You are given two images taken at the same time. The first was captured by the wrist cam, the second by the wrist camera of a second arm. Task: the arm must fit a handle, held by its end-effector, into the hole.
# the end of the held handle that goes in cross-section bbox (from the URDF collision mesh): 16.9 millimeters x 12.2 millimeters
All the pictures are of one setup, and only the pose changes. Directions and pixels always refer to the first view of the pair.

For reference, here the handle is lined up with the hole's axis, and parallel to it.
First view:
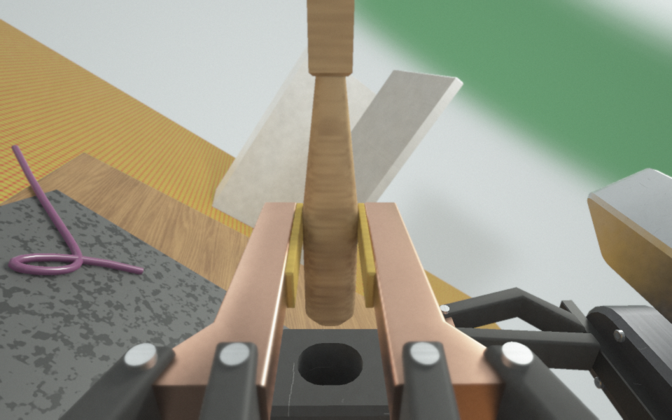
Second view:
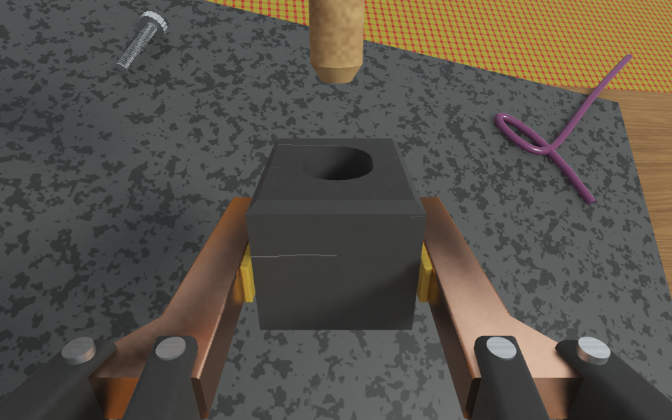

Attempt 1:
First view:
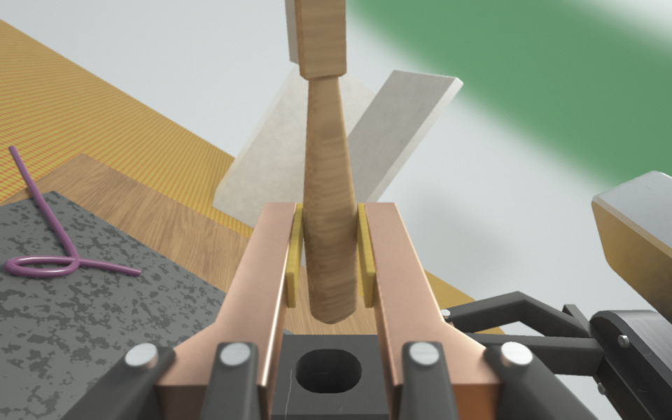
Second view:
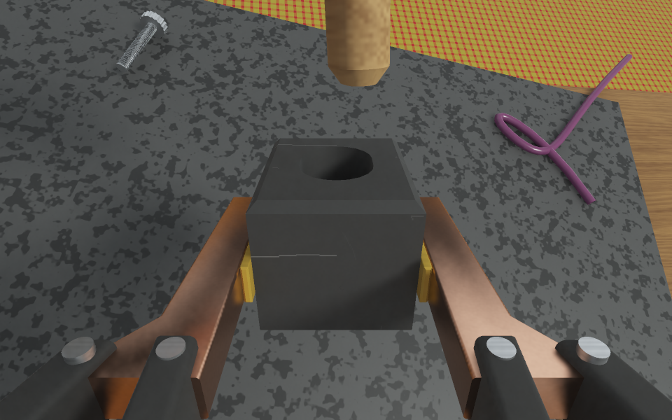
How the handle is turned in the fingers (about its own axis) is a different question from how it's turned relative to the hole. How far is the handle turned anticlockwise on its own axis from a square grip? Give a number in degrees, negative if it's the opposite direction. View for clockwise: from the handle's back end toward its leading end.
26
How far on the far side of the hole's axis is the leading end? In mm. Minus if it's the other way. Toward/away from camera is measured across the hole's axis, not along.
5
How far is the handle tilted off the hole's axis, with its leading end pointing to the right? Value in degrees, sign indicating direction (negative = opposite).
2
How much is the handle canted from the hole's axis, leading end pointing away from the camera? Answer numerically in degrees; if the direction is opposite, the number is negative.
3
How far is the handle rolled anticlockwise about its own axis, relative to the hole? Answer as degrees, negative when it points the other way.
26
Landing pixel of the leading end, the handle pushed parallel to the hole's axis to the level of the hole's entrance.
(334, 358)
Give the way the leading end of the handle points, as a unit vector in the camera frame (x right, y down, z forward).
[0.03, 0.87, 0.50]
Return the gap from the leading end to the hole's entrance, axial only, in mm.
21

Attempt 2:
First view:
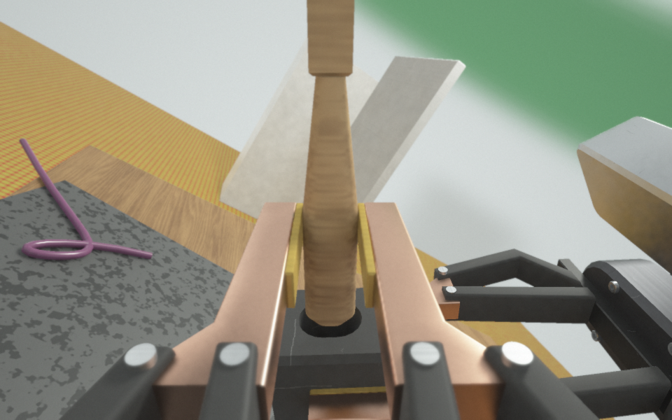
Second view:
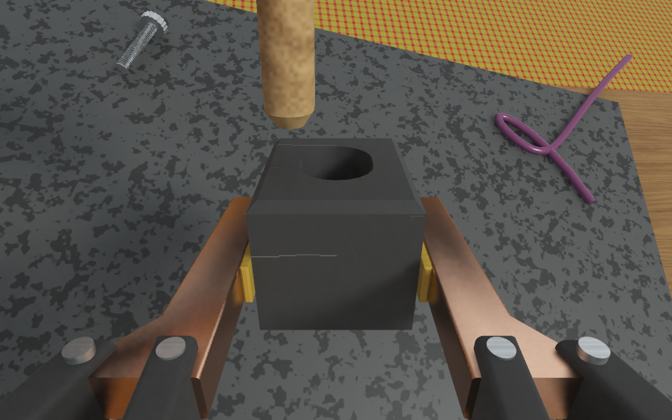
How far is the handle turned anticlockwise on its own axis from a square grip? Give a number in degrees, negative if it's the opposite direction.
0
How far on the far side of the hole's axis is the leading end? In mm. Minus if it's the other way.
-12
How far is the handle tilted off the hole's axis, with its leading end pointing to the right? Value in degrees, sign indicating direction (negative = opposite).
-2
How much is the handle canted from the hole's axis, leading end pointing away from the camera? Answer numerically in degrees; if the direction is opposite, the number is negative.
-1
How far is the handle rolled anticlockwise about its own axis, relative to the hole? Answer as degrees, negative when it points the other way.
0
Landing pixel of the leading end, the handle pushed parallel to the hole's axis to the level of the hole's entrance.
(331, 341)
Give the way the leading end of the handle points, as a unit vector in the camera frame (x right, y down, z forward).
[-0.01, 0.89, 0.46]
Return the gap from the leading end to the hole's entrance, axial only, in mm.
11

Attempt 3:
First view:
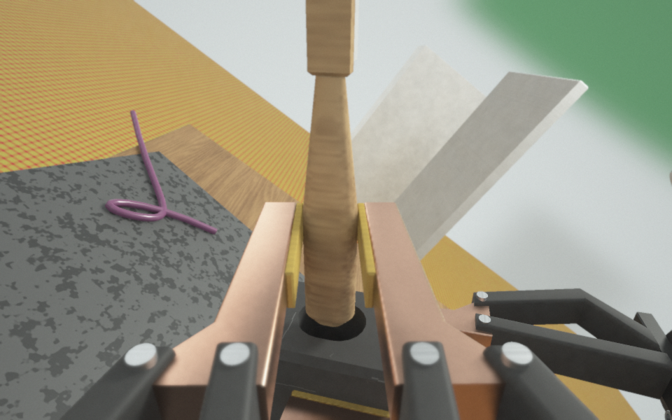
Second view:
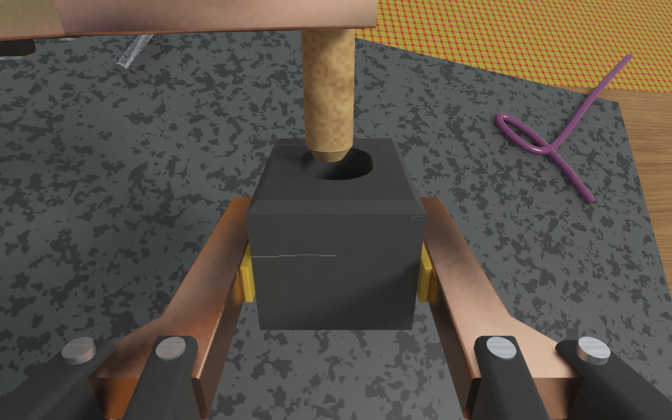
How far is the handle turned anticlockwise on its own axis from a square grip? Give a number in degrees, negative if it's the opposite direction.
-15
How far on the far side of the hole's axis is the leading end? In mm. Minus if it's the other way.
-2
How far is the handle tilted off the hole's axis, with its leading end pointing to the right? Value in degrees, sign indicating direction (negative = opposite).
0
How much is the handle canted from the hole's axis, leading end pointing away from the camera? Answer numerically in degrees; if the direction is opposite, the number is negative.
0
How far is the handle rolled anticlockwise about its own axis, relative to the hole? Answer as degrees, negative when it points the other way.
0
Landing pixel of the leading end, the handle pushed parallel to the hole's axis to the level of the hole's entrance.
(330, 322)
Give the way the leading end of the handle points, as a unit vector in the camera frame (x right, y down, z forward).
[-0.01, 0.89, 0.46]
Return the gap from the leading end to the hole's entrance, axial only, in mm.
2

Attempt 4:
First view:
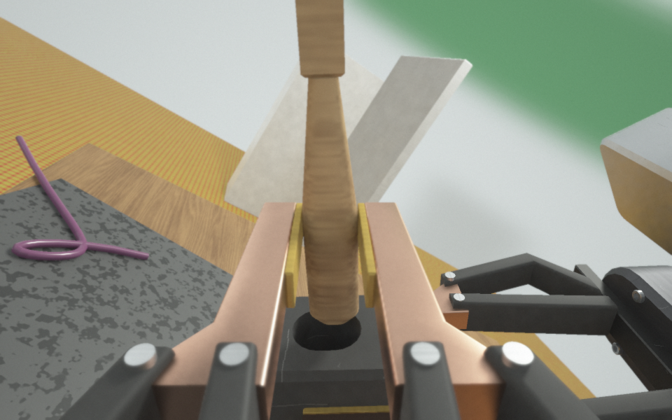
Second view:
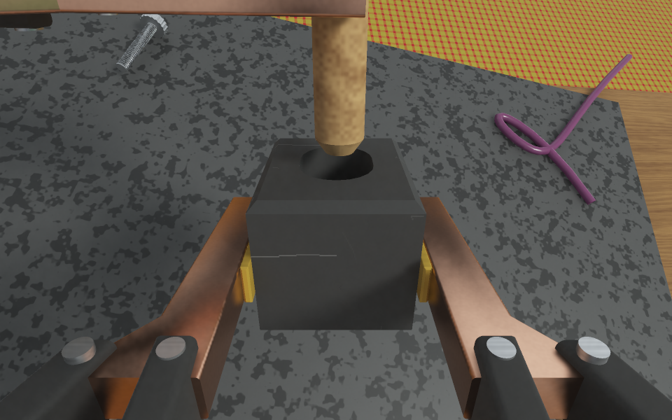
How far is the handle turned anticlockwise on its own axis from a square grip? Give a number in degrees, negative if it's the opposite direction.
-1
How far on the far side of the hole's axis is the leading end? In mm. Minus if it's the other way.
1
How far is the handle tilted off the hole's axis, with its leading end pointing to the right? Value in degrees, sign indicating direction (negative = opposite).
0
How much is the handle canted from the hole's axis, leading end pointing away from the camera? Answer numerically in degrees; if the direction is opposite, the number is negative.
0
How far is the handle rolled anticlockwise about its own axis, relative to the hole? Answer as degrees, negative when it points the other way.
0
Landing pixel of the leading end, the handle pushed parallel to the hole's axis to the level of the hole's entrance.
(334, 326)
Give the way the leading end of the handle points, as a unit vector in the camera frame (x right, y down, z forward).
[0.03, 0.88, 0.47]
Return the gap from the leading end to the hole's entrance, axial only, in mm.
5

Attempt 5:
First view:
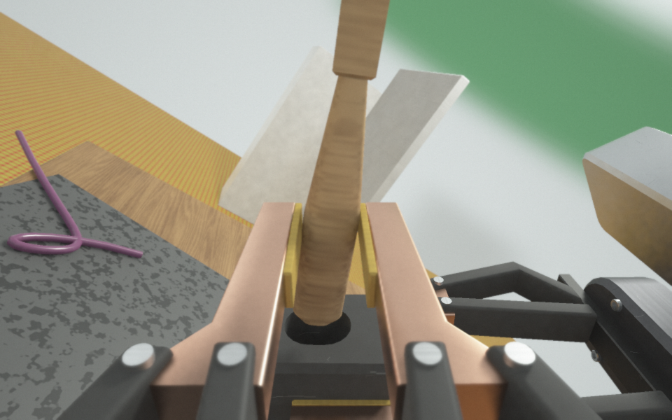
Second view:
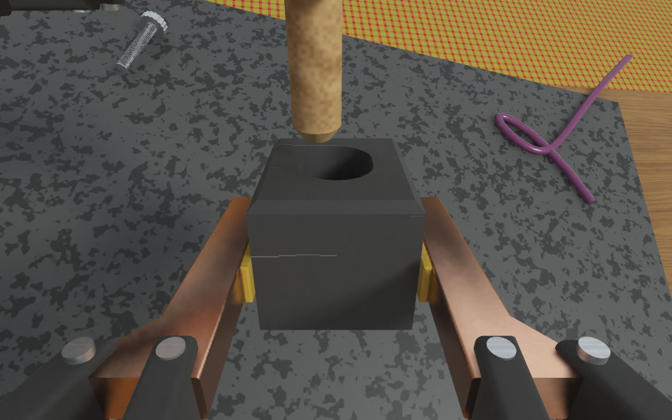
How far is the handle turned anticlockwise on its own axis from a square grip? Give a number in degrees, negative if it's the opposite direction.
0
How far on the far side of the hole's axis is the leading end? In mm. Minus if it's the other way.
-5
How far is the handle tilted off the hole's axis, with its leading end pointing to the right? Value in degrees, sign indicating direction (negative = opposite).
-8
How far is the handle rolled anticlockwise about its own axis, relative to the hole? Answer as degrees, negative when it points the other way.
1
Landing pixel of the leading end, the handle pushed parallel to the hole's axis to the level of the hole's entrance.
(316, 334)
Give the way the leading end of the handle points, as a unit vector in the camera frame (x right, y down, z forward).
[-0.14, 0.88, 0.45]
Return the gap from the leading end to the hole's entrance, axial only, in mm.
8
